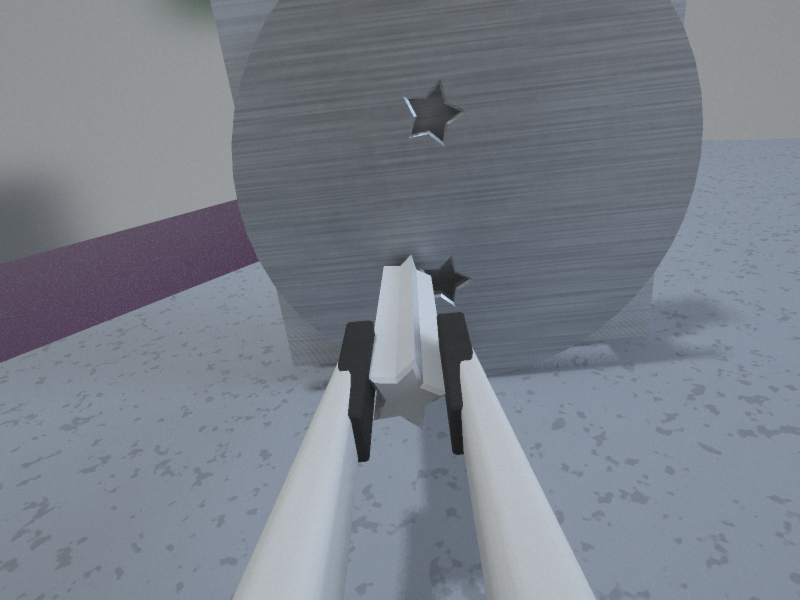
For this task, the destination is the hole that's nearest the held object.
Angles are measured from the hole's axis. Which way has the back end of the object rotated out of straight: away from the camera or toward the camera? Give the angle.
Toward the camera, 2.8°

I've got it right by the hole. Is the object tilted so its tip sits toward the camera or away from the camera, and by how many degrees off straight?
Tip away from the camera, 2.8°

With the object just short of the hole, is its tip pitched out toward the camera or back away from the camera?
Back away from the camera

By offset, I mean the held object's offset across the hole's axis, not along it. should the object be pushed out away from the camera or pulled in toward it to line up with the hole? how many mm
pushed out away from the camera, 7.3 mm

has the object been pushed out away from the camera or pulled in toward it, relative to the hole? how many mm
pulled in toward the camera, 7.3 mm

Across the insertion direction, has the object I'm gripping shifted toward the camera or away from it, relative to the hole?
It has shifted toward the camera.

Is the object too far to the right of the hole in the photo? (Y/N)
N

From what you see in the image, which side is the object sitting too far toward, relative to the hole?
The left

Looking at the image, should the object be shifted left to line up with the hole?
No
